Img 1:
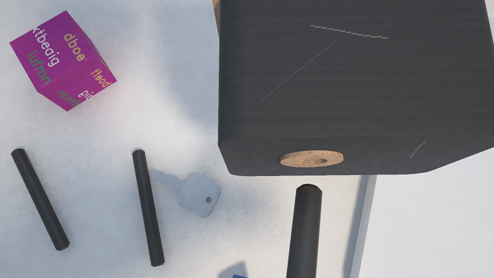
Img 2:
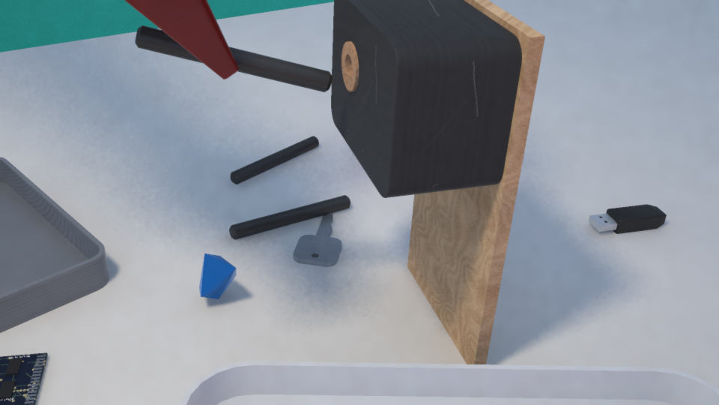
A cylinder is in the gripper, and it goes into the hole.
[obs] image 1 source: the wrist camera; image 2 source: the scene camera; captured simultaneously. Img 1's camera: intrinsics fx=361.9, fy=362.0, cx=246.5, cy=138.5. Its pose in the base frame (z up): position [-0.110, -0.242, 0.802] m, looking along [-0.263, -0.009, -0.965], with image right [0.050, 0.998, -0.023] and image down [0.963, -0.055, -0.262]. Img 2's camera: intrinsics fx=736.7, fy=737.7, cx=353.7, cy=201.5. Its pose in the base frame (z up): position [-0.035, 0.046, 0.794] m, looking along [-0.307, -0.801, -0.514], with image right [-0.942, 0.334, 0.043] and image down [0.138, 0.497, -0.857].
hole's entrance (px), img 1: (311, 161)
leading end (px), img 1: (309, 187)
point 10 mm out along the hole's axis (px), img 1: (313, 192)
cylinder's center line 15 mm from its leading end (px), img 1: (305, 231)
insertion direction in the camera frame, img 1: [-0.01, -0.96, 0.26]
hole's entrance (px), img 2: (348, 66)
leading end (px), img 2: (330, 82)
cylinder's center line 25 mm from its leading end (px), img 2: (270, 68)
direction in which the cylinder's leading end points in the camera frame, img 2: [0.95, 0.19, 0.25]
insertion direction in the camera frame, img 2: [0.96, -0.12, 0.27]
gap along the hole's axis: 8 mm
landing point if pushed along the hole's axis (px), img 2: (347, 81)
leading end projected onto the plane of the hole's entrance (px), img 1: (308, 165)
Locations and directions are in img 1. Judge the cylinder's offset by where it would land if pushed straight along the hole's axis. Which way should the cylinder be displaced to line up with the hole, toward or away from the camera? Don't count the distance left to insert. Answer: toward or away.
toward
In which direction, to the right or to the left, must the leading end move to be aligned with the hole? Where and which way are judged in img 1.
right
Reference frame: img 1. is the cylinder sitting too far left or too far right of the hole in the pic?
too far left
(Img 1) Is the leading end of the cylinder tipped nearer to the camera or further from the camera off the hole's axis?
further
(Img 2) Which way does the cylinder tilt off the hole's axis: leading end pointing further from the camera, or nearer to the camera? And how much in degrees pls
4° nearer
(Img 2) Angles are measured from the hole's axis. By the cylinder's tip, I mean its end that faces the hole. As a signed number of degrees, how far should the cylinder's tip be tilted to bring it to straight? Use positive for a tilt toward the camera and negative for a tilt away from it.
-4°
